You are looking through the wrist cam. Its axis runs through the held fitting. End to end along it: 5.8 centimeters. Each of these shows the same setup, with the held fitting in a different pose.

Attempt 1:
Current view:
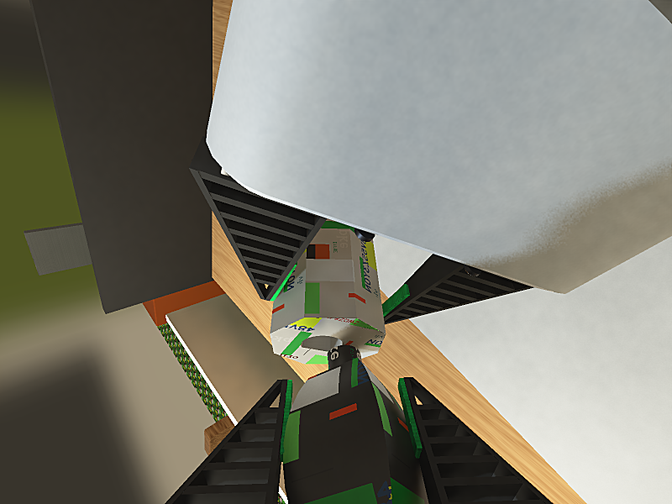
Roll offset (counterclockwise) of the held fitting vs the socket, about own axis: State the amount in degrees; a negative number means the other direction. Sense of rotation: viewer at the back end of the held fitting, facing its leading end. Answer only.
-35

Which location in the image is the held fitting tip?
(342, 355)

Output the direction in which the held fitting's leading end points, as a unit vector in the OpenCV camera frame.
[-0.10, -0.61, 0.79]

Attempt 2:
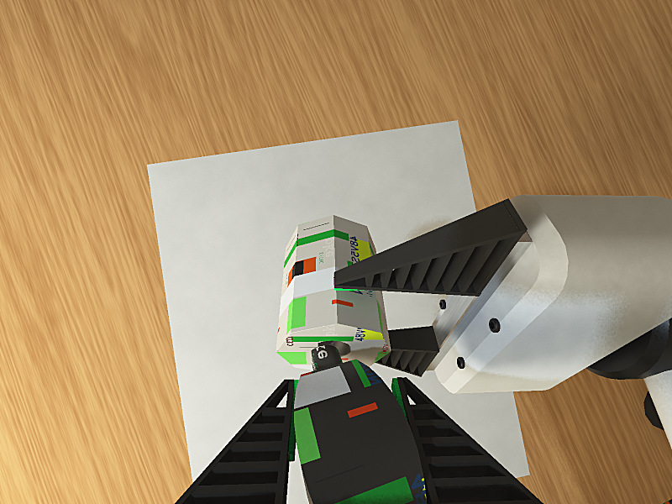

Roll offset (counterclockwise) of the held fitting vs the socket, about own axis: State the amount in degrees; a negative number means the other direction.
1

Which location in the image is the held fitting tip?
(321, 355)

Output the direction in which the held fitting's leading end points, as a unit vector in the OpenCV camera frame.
[-0.30, -0.64, 0.71]

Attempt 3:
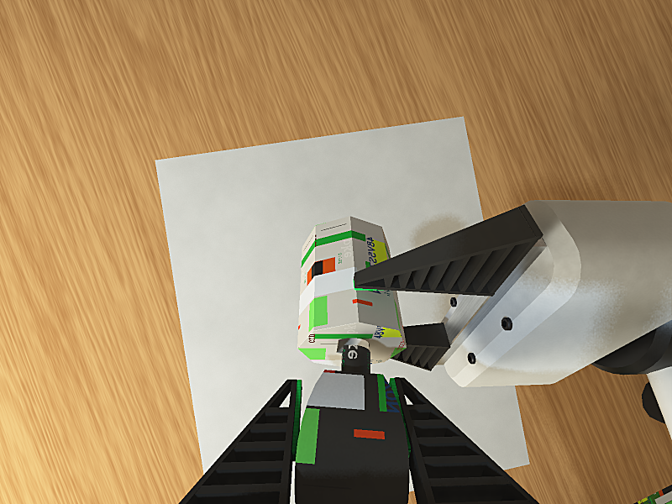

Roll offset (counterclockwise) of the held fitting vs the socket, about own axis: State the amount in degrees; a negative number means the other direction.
1

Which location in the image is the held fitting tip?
(352, 351)

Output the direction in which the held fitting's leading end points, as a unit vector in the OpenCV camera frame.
[0.07, -0.81, 0.59]

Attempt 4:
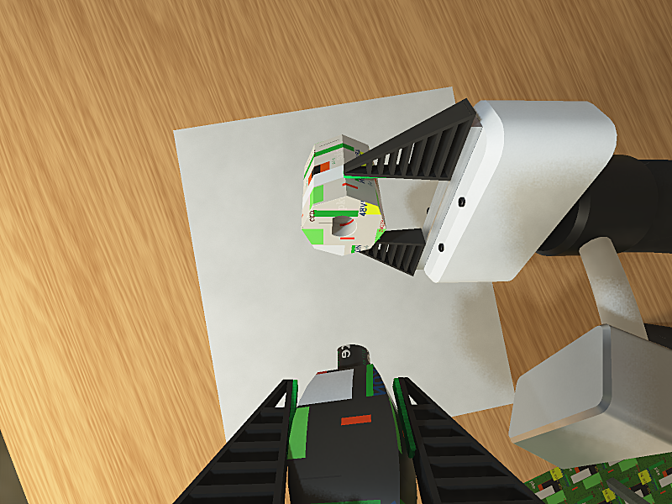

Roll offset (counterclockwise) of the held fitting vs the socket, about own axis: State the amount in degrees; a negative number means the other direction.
20

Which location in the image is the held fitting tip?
(351, 353)

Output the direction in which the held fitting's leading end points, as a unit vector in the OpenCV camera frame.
[0.00, -0.70, 0.71]

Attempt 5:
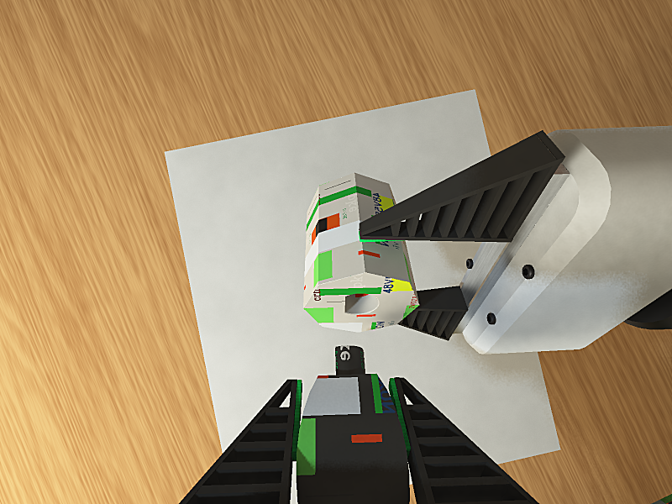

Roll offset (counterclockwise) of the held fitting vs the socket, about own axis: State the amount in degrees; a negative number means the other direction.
1

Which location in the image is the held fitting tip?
(345, 350)

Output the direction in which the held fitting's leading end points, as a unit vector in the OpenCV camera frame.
[-0.03, -0.86, 0.51]

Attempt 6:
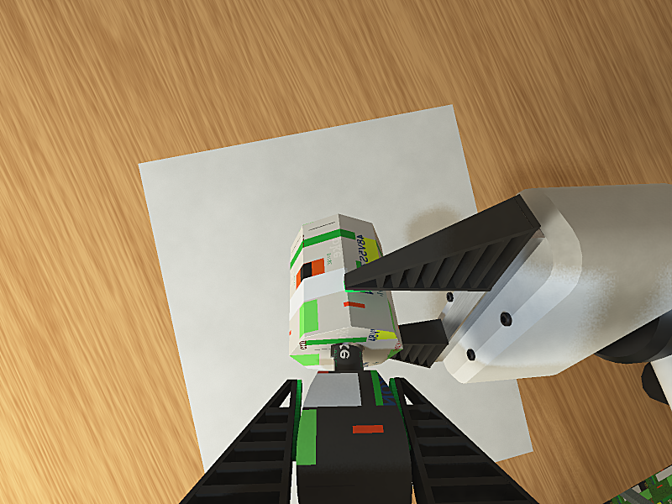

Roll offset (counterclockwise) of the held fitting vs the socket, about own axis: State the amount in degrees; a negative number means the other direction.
0

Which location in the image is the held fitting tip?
(344, 351)

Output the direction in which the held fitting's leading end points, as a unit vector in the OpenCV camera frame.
[-0.03, -0.78, 0.63]

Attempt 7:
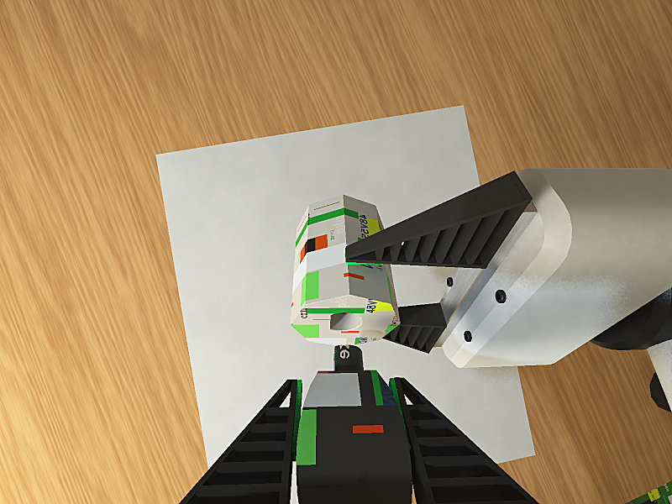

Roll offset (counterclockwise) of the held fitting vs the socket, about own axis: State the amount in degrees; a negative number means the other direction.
0

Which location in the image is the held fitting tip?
(344, 351)

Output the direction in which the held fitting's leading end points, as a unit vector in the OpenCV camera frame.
[-0.03, -0.78, 0.63]

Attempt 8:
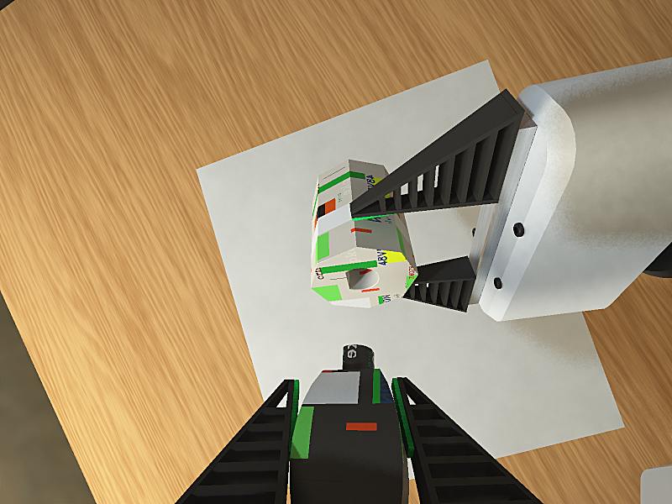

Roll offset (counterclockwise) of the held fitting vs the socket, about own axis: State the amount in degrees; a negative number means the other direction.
2

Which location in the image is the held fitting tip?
(356, 351)

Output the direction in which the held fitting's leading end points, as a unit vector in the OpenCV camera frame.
[0.06, -0.76, 0.65]
